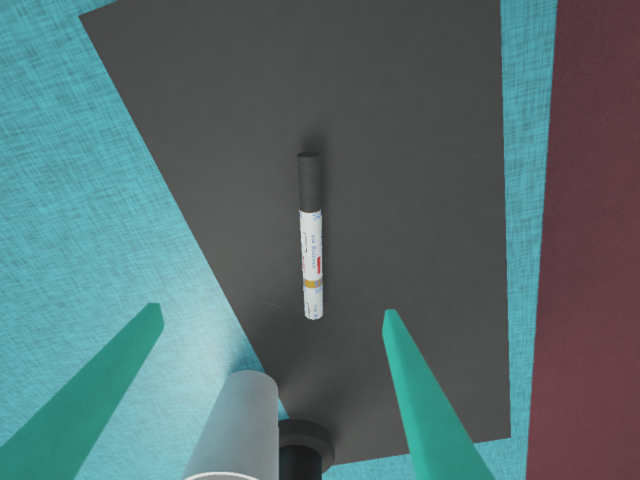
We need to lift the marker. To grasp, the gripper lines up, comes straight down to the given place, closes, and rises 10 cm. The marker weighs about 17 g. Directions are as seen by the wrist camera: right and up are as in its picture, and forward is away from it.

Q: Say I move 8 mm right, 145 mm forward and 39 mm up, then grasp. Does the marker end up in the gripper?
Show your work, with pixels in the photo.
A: Open fingertips: (261, 222) and (357, 225)
Their height above the table: 3 mm
Way in: clear.
The fingers overlap it by 13 mm from their tips.
Width at the pads: 15 mm
Once gripped, the pads press on it head-on.
Weight: about 17 g
Center of mass: (311, 243), 15 mm horizontally from the middle of where it's gripped
The pads can hold that.
Answer: Yes.
